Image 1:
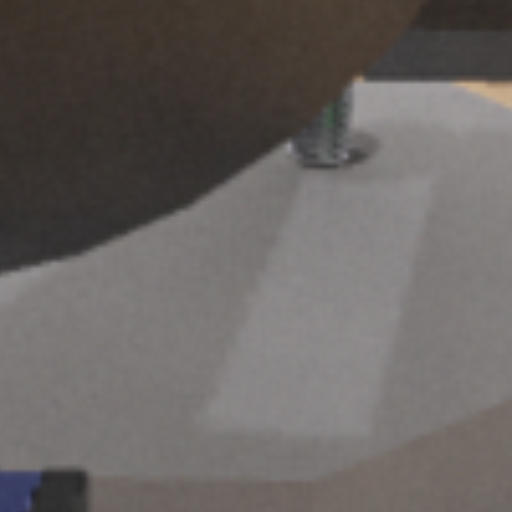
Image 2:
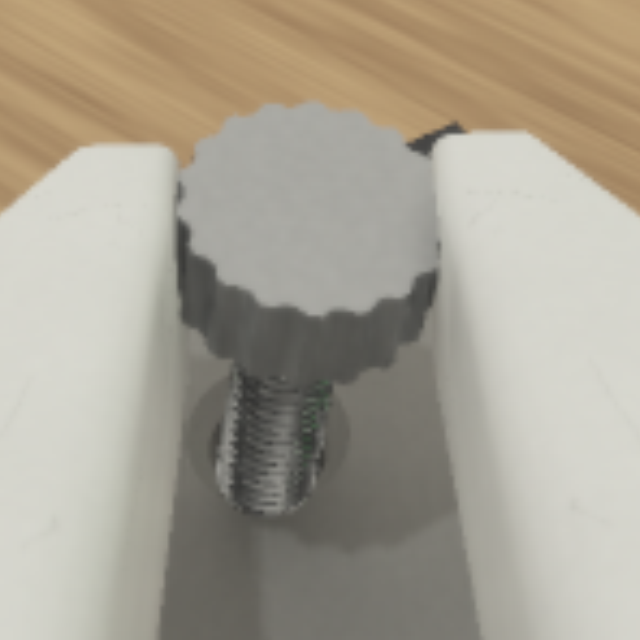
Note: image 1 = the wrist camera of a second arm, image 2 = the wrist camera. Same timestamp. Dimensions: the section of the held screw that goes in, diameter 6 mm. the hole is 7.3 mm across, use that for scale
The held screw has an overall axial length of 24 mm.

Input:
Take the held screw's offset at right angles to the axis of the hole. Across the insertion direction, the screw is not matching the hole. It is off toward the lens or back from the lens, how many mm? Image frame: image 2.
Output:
Toward the lens, 3.4 mm.
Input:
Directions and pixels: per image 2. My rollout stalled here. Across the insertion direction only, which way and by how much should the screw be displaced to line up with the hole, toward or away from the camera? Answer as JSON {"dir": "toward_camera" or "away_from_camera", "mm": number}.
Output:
{"dir": "away_from_camera", "mm": 3.4}
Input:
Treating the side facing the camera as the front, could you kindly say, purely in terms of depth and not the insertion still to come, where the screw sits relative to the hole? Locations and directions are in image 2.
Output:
In front of it
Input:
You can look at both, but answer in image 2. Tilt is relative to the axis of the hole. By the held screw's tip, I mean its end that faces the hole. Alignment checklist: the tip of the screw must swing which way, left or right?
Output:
right
